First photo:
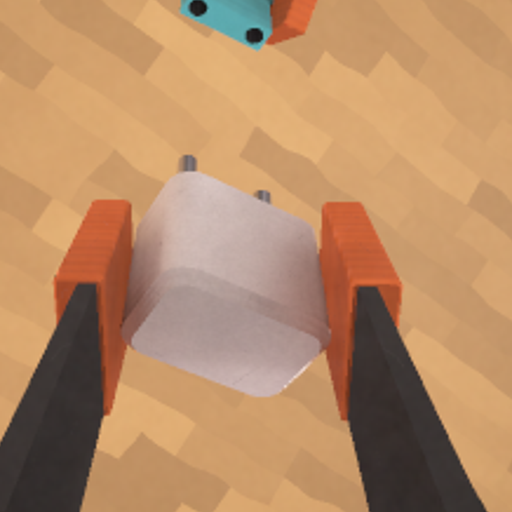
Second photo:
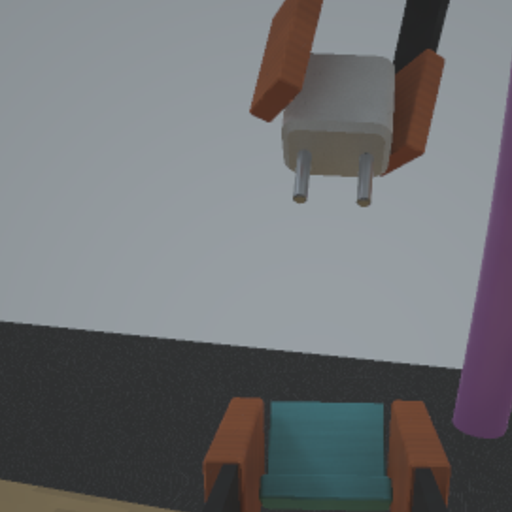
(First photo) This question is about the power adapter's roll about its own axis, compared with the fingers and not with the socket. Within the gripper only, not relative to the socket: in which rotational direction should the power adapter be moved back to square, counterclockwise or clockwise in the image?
Counterclockwise

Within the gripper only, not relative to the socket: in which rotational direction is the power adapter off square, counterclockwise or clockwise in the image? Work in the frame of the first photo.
Clockwise

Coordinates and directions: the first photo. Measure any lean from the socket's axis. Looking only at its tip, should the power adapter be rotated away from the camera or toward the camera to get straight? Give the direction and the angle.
Toward the camera, 6°

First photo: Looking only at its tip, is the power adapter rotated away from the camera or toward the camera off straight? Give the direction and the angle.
Away from the camera, 6°

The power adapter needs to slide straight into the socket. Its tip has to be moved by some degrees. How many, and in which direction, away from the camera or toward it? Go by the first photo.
6 degrees, toward the camera.
